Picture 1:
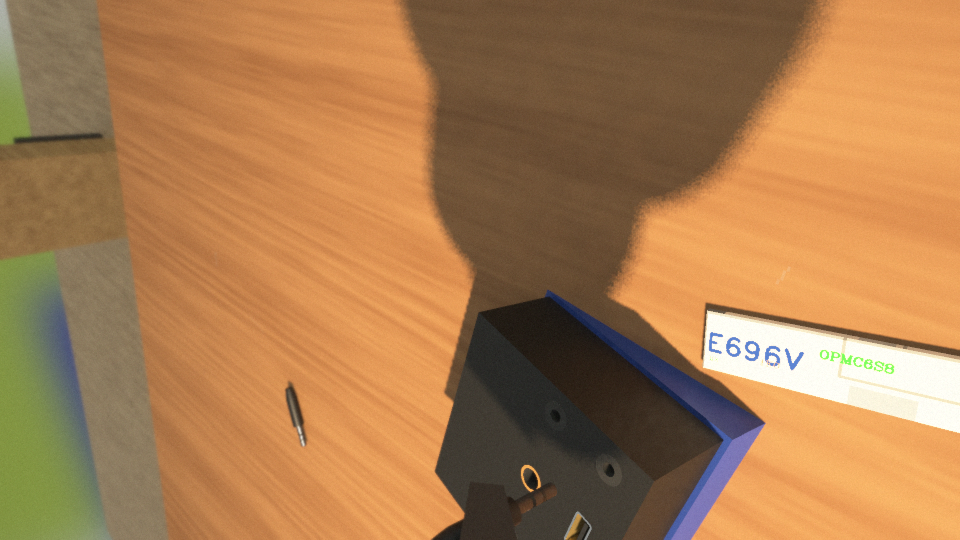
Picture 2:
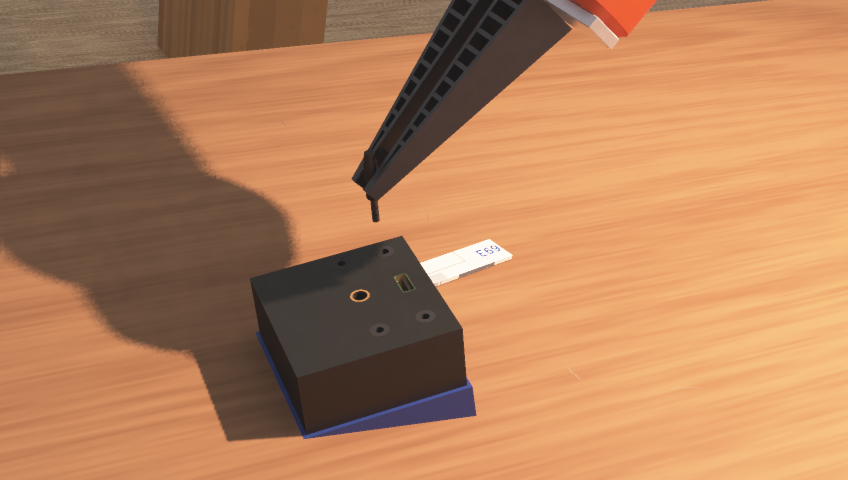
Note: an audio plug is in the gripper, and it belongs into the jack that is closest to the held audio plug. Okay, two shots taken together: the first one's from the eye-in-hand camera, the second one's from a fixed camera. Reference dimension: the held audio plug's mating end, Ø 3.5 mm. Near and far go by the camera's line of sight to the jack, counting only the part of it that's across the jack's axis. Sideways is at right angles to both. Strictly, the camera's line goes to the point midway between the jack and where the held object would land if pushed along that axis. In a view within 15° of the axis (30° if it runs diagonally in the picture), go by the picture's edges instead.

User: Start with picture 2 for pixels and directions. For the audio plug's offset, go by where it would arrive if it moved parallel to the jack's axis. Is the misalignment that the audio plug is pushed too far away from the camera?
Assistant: No
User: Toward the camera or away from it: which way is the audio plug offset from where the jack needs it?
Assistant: Toward
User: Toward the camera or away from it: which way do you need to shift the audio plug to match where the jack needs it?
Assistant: Away
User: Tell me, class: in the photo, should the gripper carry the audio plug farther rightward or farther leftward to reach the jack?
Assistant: It should carry it farther rightward.
